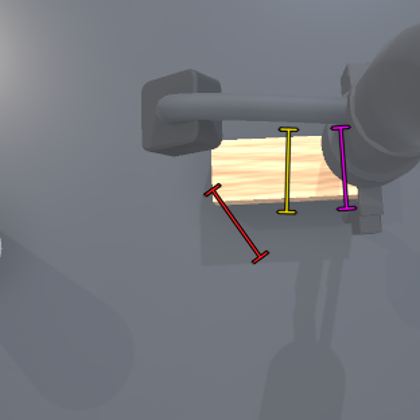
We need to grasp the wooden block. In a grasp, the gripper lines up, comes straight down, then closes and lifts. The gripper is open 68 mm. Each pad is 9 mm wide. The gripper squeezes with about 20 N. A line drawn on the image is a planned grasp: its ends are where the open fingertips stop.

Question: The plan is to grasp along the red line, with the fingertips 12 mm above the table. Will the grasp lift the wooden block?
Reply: No.
